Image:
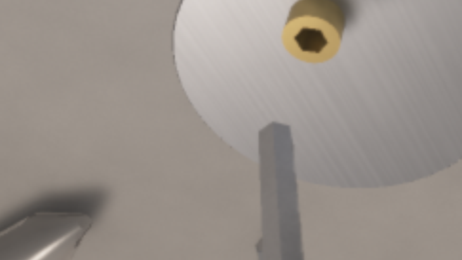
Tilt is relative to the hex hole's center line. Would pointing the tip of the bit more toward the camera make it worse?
No
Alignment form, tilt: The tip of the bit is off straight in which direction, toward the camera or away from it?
The tip is off straight by 10° away from the camera.
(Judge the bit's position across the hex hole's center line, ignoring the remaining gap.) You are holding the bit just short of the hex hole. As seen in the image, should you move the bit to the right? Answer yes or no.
Yes
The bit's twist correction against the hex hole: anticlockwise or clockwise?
The twist correction is anticlockwise.
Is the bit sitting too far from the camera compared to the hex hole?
Yes
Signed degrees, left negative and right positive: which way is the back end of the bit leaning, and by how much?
+12°
